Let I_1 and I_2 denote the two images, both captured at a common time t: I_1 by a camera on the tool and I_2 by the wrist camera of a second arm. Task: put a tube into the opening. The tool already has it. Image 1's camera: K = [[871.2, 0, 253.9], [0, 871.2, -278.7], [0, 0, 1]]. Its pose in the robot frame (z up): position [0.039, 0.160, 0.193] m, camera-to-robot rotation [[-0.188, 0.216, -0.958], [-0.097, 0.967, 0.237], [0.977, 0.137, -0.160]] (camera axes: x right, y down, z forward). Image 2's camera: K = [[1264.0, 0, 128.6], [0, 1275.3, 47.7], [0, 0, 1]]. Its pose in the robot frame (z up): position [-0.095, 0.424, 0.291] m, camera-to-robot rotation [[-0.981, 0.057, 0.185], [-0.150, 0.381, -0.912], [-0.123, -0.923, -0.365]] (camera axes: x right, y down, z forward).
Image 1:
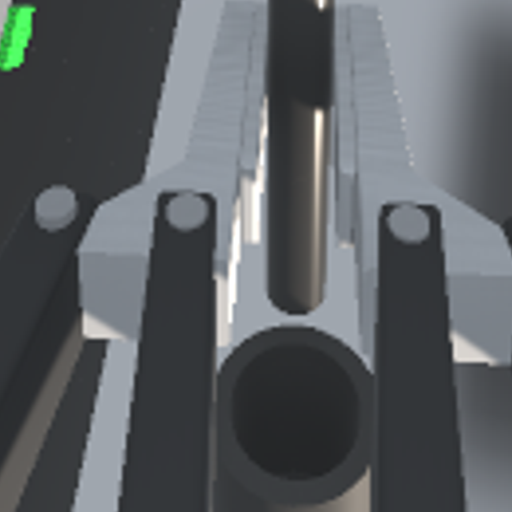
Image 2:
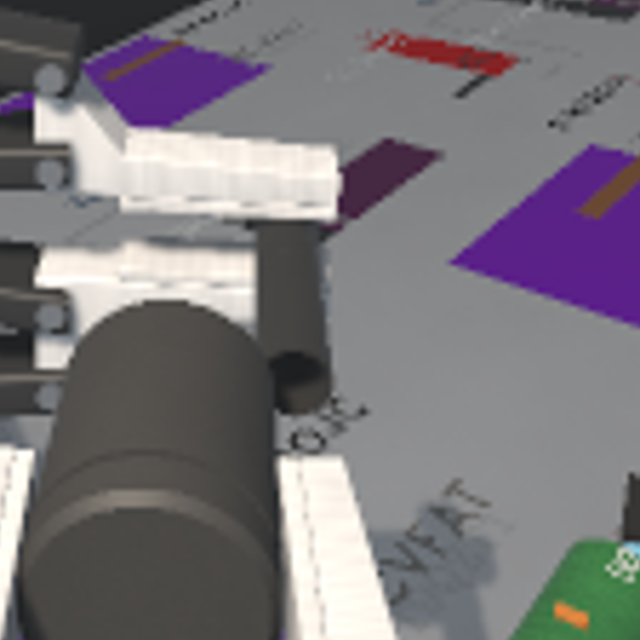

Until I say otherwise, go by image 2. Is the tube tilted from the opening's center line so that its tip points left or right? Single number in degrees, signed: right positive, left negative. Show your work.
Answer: Tip at (294, 382)
30 mm back along its center line: (287, 273)
If it were straight, that would be at (287, 274)
The difference has a component of 0.3 px right
At about 6.62 px/mm, that's 0.3 / 6.62 = 0.0 mm
Its rear end leans asin(0.0 / 30) = 0° that way
Answer: 0

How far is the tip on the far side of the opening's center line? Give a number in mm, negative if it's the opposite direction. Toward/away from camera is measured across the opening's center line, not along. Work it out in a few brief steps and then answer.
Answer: Image 2: tip at (294, 382), opening at (168, 394)
Image 1: tip at (295, 287), opening at (295, 407)
Let g be the gap along the axis, d the offset away from image 2's camera, and s the offset to the right in image 2
s ≈ 16.0 mm
In image 2 it looks 3.4 mm out along the axis: 0.54 g - 0.84 d + 0.08 s = 3.4
In image 1 it looks -0.2 mm across the axis (right is positive): -1.0 d + 0.03 s = -0.2
Solving: g = 5.0 mm, d = 0.7 mm
Answer: +0.7

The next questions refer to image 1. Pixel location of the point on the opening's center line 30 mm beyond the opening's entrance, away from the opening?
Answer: (297, 256)

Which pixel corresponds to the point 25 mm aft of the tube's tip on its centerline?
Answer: (298, 169)

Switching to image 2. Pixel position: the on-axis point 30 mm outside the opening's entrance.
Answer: (180, 282)

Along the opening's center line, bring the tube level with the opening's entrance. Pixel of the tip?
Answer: (295, 404)

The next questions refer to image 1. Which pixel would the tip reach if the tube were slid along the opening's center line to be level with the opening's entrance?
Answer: (295, 310)
